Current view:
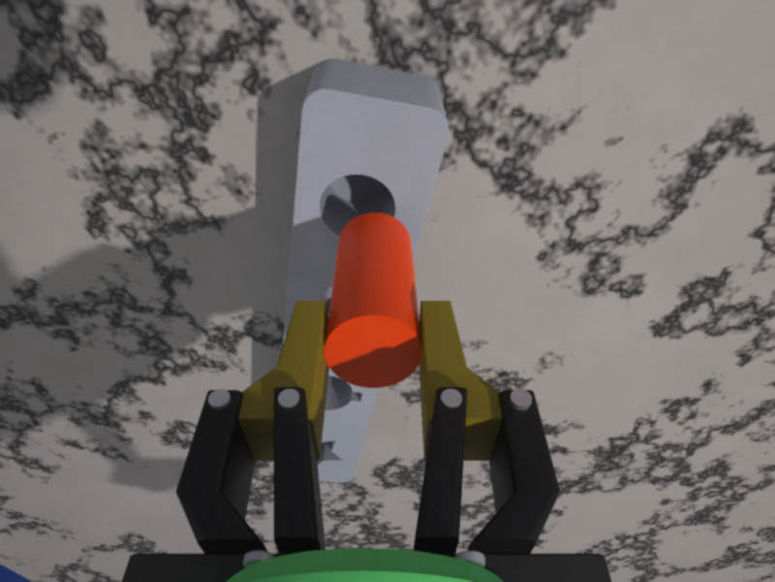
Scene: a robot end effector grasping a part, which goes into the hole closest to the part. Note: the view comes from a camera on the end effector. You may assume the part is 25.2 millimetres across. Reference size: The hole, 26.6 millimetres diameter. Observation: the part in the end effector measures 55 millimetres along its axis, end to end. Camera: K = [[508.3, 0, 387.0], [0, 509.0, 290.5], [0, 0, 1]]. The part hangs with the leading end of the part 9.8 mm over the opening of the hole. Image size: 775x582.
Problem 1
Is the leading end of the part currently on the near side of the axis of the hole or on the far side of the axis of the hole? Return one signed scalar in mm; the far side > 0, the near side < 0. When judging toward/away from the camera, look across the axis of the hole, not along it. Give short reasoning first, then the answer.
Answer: Leading end at (375, 245), hole at (357, 208)
Gap along the axis ≈ 9.8 mm
Pushed straight in, it lands at (375, 229)
Its miss has a component of 19.7 px to the far side
Scale that way ≈ 2.4 px/mm
Offset = 19.7 / 2.4 = 8.2 mm
Answer: 8.2

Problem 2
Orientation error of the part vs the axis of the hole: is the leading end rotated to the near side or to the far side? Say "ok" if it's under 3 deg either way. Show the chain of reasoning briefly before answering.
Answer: Leading end at (375, 245)
50 mm back along its center line: (373, 341)
If it were straight, that would be at (372, 353)
The difference has a component of 11.4 px to the near side
At about 2.57 px/mm, that's 11.4 / 2.57 = 4.4 mm
Its back end leans asin(4.4 / 50) = 5° that way, so its leading end points to the far side
Answer: far side

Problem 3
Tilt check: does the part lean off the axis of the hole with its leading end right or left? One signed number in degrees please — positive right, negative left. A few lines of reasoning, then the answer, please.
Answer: Leading end at (375, 245)
50 mm back along its center line: (373, 341)
If it were straight, that would be at (372, 353)
The difference has a component of 0.0 px right
At about 3.73 px/mm, that's 0.0 / 3.73 = 0.0 mm
Its back end leans asin(0.0 / 50) = 0° that way
Answer: 0

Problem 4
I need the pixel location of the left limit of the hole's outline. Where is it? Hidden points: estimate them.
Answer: (319, 206)

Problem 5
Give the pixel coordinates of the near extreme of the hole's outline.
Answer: (358, 174)

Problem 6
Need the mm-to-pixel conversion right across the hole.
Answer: 2.9

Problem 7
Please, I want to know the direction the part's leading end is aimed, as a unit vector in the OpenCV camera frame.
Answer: [-0.01, -0.58, 0.81]
